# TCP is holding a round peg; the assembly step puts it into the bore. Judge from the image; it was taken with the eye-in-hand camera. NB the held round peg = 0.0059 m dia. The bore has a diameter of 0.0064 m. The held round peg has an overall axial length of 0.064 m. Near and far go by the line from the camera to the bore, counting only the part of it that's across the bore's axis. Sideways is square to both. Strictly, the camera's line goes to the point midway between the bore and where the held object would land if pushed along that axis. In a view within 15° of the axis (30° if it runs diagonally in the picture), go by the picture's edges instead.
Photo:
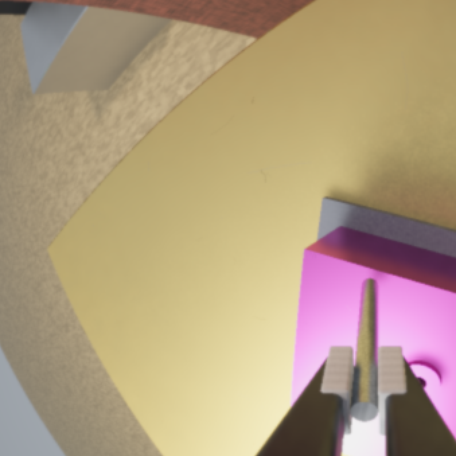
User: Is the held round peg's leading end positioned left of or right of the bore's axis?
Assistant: Left
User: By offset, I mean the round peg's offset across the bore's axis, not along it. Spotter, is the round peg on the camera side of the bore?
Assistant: Yes
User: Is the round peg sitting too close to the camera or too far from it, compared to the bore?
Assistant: Too close
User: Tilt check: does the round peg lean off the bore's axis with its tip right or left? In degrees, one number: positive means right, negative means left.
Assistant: -16.5
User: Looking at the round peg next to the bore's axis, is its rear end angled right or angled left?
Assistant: Right
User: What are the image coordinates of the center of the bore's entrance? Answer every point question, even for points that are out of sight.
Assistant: [418, 383]
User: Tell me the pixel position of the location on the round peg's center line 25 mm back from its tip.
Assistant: [368, 320]
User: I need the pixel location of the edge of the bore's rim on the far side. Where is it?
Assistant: [415, 388]
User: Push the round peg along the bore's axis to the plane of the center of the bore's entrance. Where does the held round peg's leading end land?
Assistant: [370, 284]
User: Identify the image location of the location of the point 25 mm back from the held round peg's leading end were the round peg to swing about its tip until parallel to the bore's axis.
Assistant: [343, 317]
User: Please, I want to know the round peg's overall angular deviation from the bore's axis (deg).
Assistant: 17.5
